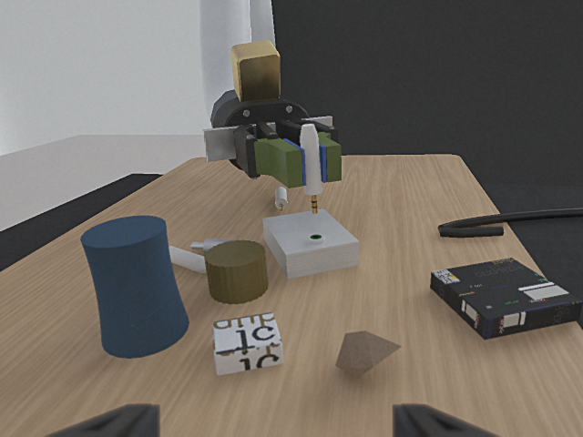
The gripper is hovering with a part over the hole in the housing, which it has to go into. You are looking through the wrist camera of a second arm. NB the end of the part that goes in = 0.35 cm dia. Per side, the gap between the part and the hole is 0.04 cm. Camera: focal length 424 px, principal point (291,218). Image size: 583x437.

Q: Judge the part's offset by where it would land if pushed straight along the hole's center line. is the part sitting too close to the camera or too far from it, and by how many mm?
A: too far from the camera, 2.9 mm
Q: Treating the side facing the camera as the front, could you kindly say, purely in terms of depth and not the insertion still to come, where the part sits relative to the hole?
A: Behind it
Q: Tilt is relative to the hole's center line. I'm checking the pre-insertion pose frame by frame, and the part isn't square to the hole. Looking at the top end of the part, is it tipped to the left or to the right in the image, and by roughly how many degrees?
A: To the left, about 2°
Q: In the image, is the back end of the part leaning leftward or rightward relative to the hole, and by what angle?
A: Leftward, 2°
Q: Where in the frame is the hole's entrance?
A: (315,236)
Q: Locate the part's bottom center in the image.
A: (315,213)
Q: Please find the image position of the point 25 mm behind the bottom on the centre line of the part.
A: (312,174)
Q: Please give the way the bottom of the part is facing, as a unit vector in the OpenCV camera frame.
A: [0.10, 0.92, 0.38]
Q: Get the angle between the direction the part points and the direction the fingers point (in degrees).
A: 90 deg
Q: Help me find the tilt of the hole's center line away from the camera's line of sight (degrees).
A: 66 deg
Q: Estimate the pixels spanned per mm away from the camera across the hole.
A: 0.7
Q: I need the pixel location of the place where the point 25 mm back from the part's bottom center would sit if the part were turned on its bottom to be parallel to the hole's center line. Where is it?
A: (313,174)
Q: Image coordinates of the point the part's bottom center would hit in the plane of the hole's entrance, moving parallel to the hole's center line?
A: (316,235)
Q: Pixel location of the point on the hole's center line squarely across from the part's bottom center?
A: (315,215)
